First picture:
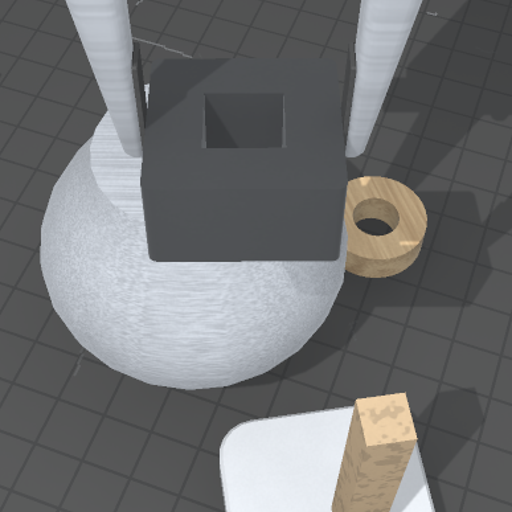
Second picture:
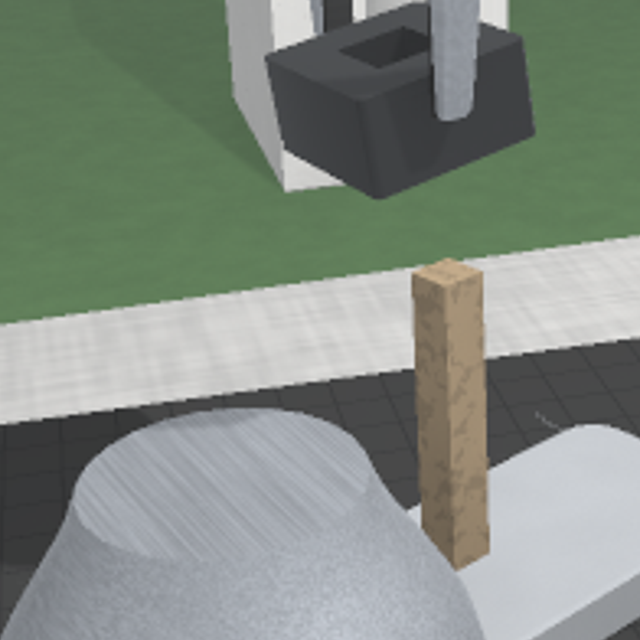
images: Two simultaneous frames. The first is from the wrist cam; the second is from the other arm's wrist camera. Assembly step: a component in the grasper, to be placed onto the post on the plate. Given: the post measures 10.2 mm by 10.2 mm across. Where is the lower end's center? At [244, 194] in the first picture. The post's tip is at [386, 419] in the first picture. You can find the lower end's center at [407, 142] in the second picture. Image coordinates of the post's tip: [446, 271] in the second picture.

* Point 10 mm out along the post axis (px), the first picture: [392, 397]
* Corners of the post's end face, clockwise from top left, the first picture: [355, 399], [405, 392], [417, 439], [366, 446]
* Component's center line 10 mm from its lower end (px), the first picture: [244, 152]
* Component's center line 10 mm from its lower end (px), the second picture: [398, 88]
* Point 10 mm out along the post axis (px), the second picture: [445, 225]
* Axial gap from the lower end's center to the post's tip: 41 mm
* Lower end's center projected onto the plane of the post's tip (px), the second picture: [416, 356]
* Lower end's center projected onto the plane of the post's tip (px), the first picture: [244, 308]
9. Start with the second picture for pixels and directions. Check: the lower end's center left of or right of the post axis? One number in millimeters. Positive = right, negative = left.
-6
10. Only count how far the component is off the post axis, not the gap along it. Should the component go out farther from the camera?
Yes
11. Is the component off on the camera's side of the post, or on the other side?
the camera's side
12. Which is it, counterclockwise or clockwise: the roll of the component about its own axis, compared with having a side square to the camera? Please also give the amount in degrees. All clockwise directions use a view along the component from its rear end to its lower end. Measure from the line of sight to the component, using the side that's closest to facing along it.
29° counterclockwise
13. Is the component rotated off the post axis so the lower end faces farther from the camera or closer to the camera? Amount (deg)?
4° farther
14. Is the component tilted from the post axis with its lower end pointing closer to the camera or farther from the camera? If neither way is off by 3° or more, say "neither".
Farther
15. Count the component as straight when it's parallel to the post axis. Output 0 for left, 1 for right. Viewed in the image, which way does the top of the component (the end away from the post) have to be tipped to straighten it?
1
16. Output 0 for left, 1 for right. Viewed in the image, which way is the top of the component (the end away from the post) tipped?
0
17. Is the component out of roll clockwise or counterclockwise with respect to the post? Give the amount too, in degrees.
9° clockwise
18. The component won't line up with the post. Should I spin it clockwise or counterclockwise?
Spin it 9° counterclockwise.
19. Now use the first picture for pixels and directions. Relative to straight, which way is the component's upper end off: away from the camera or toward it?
Its upper end is off away from the camera.
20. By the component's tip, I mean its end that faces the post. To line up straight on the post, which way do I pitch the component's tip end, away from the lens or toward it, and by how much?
Away from the lens, 8°
